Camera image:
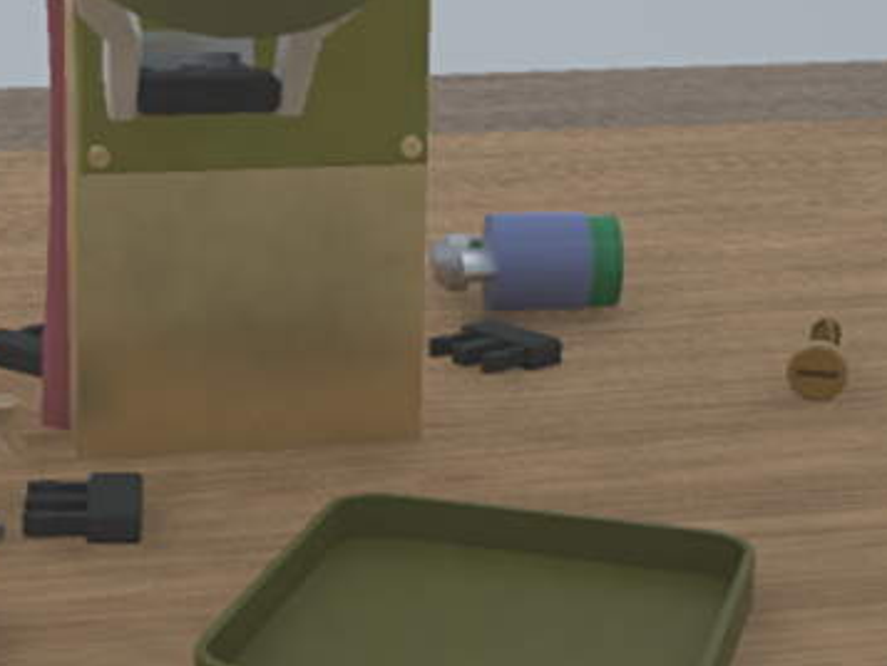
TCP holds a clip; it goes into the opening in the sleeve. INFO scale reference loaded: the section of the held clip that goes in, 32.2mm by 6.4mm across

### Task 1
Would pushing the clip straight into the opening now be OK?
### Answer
No. Move the clip 2.2 mm to the right and 2.2 mm toward the bottom of the picture. Then guide it straight in.

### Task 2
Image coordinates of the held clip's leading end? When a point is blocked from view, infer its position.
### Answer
[192, 76]

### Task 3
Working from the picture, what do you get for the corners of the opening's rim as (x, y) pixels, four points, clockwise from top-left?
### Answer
[122, 54], [240, 51], [240, 77], [122, 80]

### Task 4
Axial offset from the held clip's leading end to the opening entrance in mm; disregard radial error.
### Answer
Unclear when looking along the axis: probably 0 to 49 mm. A side view would settle it.

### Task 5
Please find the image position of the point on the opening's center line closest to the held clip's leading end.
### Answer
[200, 84]

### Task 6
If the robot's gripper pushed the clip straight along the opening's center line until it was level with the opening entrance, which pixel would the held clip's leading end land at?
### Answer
[173, 58]
